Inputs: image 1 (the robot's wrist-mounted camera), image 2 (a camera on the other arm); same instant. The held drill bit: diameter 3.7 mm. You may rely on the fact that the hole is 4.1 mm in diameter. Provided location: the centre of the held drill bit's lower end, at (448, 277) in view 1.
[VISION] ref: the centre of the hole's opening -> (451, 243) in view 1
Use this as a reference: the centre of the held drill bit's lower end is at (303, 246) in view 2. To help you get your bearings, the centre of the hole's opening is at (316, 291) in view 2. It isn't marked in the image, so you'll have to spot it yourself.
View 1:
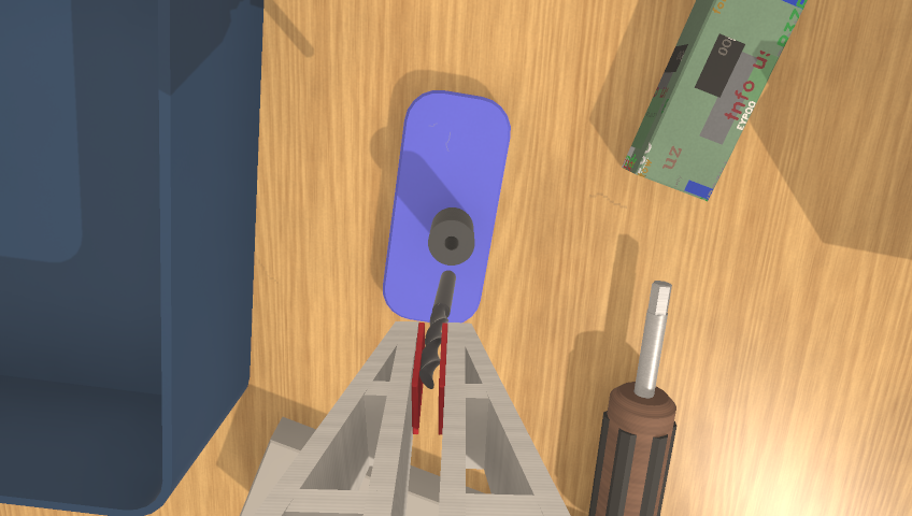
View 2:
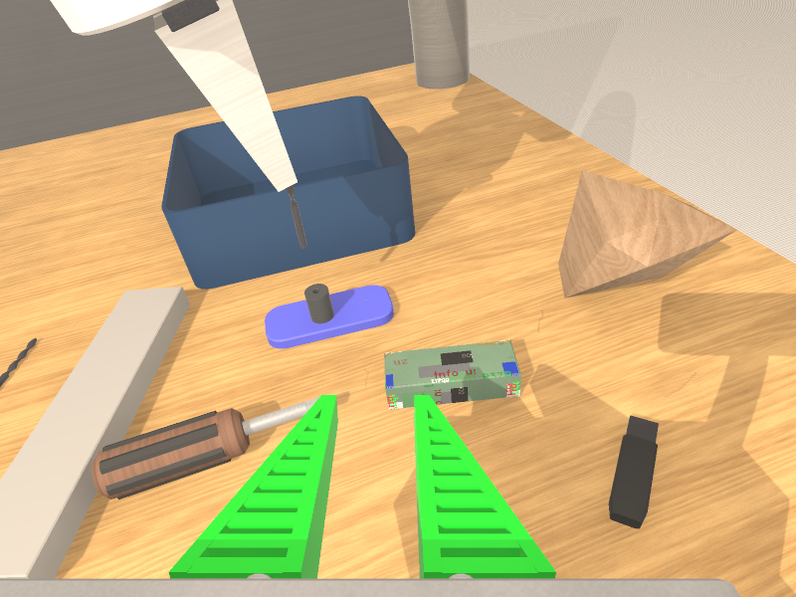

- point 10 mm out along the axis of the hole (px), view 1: (450, 252)
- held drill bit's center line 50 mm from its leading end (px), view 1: (428, 369)
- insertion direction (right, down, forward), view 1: [0.01, -0.28, 0.96]
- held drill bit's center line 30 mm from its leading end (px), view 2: (291, 195)
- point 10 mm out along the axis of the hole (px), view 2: (312, 277)
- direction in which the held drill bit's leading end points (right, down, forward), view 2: [0.10, 0.80, 0.59]
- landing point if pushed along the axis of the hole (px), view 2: (315, 291)
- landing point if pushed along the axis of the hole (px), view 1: (450, 244)

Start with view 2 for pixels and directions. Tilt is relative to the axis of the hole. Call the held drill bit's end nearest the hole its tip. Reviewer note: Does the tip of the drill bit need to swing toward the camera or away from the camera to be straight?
The tip needs to swing 2° away from the camera.

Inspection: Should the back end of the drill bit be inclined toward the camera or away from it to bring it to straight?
The back end should be inclined 2° toward the camera.

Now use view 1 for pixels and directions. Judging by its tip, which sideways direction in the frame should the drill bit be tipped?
Left

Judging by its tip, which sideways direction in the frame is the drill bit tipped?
Right
